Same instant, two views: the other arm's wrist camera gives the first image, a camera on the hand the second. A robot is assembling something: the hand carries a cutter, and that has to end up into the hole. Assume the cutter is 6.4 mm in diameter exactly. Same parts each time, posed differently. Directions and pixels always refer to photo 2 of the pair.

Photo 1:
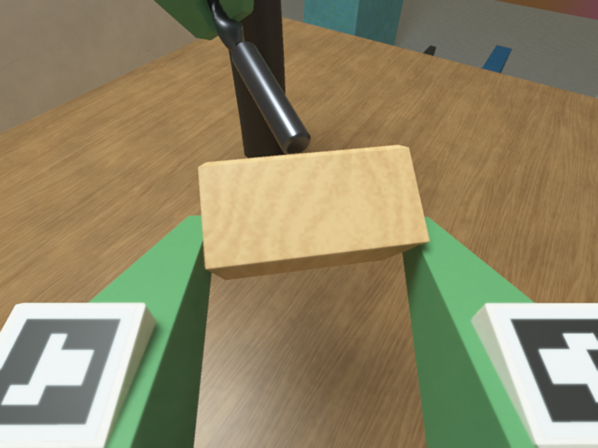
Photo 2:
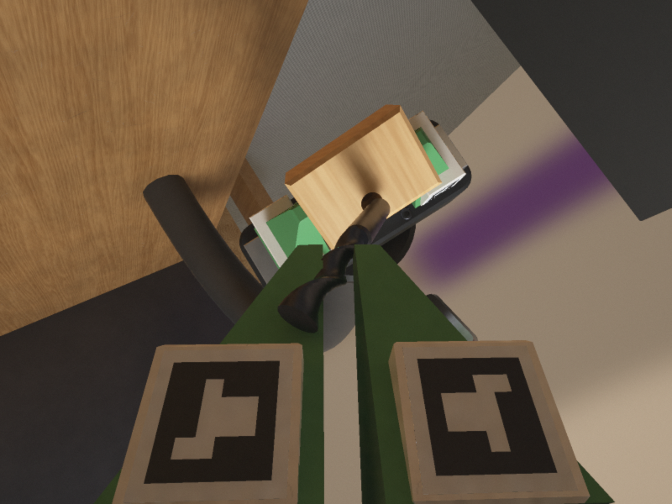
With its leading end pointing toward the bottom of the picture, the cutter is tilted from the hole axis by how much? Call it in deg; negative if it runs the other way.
1
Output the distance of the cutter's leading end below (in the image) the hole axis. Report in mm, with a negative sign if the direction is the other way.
0.7
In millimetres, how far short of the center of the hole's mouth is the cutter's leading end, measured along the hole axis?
3.6 mm

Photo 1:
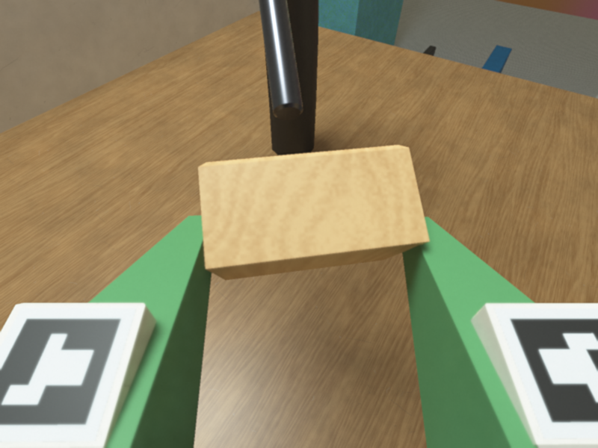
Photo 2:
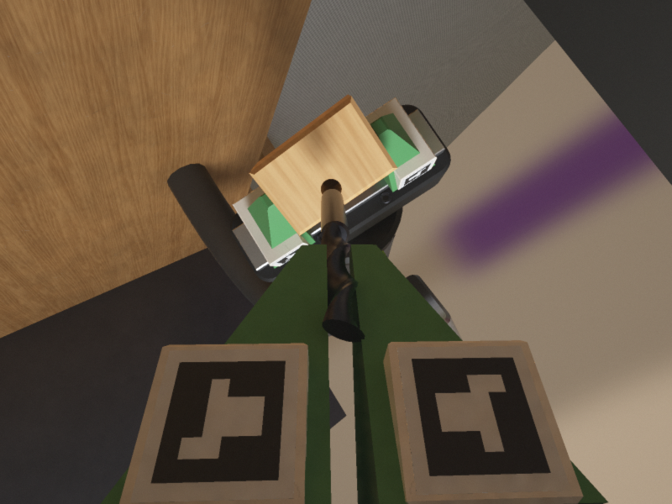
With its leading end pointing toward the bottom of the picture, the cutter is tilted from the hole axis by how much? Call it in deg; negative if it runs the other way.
0
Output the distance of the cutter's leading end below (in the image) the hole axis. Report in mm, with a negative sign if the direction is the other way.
0.0
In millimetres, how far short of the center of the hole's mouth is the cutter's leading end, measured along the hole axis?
11.8 mm

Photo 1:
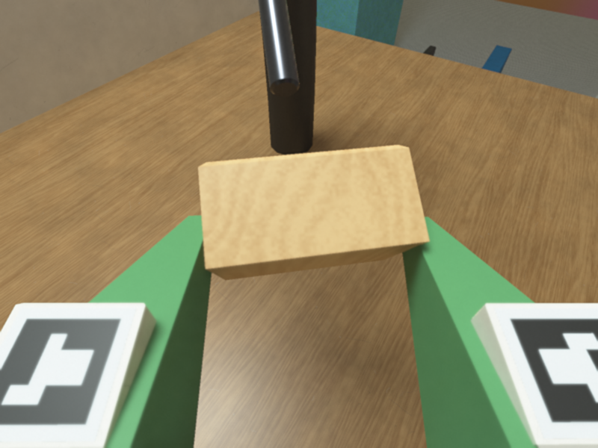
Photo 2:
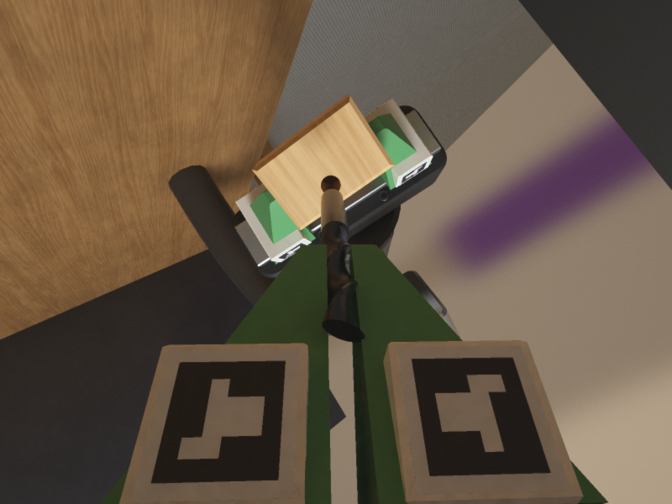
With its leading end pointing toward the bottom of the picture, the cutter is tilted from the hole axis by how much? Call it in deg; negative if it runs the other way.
0
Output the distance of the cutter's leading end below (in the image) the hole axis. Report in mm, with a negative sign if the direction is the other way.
0.0
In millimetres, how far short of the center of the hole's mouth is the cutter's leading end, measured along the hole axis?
17.6 mm

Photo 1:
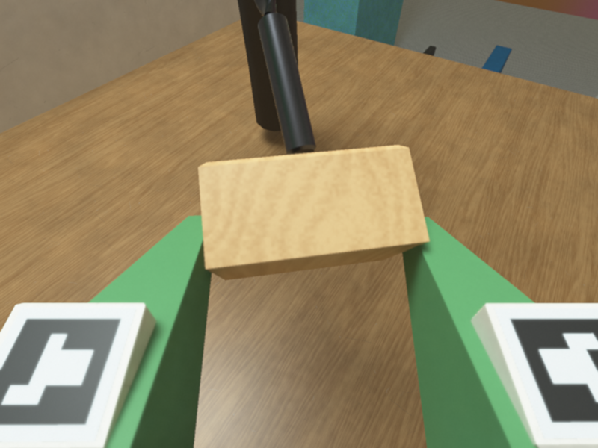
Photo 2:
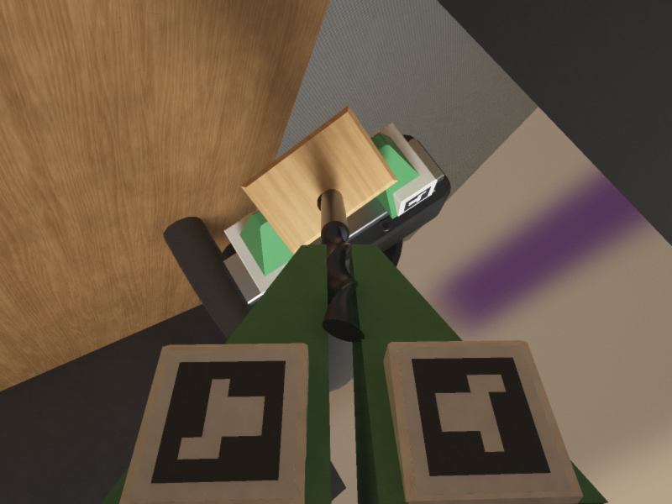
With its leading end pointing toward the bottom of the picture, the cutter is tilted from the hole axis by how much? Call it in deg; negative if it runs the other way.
-9
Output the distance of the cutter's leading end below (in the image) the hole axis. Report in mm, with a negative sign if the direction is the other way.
-1.5
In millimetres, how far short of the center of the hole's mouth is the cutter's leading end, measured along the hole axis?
2.9 mm
